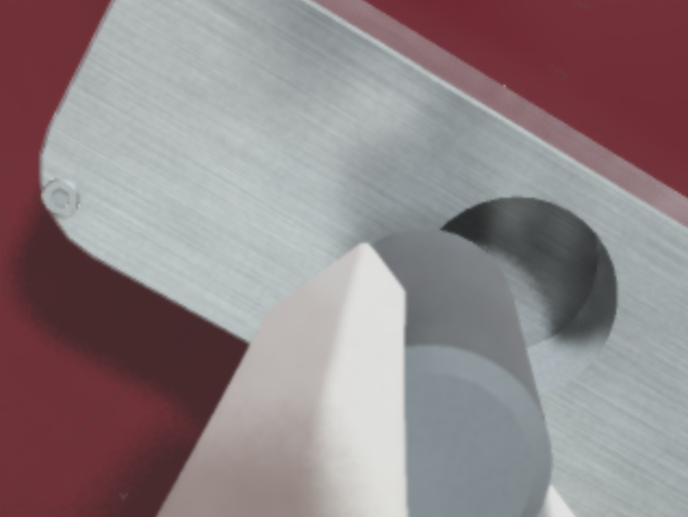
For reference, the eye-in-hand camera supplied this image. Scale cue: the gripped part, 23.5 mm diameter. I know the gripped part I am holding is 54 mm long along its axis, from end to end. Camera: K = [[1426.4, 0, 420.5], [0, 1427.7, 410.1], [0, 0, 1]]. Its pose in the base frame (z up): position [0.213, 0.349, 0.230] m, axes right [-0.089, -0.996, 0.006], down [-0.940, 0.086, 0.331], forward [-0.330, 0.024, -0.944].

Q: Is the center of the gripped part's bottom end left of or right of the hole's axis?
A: Left

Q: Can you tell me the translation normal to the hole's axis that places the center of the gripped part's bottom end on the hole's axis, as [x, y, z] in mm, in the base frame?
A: [0.0, -12.0, 0.0]

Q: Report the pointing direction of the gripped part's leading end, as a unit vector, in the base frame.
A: [0.00, 0.00, -1.00]

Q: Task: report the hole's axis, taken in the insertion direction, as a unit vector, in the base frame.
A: [0.00, 0.00, -1.00]

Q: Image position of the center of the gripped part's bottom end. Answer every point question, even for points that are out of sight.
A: (423, 315)

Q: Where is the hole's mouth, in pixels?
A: (514, 299)

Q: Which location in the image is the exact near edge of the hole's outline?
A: (500, 198)

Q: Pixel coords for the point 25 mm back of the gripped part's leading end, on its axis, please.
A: (424, 375)

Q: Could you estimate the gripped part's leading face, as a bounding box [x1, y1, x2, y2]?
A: [348, 241, 498, 387]

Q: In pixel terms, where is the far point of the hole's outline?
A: (527, 396)

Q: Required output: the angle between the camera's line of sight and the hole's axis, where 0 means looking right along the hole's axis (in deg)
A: 15.4

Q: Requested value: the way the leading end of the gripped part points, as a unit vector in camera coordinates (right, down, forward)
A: [-0.01, -0.33, 0.94]

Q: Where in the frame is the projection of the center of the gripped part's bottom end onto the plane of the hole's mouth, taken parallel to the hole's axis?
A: (422, 307)
